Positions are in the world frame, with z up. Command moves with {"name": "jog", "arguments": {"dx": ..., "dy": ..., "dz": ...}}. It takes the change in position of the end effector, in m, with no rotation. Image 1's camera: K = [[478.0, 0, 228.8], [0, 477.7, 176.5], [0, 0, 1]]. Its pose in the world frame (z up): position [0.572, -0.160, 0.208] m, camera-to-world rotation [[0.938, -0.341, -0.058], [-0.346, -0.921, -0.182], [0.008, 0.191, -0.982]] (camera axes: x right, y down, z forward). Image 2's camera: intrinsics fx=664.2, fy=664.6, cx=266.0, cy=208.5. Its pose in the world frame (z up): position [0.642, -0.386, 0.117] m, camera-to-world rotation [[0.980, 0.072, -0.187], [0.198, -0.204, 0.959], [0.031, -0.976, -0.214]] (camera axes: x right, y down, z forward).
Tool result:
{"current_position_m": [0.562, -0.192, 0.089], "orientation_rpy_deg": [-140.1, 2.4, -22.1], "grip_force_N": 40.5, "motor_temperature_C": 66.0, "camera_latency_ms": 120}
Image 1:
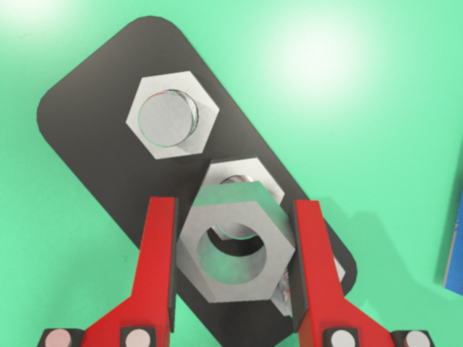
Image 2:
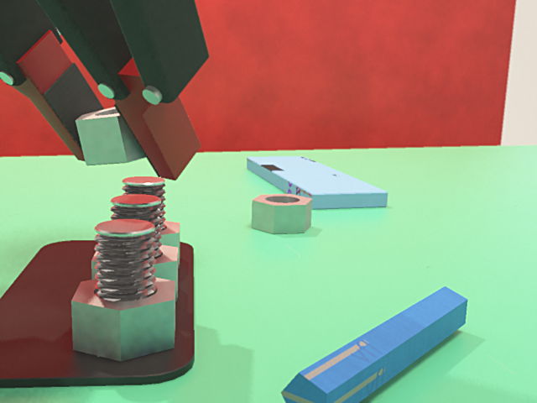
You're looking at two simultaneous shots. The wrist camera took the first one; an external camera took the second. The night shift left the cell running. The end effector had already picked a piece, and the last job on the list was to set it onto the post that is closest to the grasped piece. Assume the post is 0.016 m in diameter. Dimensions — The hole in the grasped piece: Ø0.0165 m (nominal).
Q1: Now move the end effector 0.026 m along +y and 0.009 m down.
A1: {"name": "jog", "arguments": {"dx": 0.000, "dy": 0.026, "dz": -0.009}}
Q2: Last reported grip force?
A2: 40.5 N
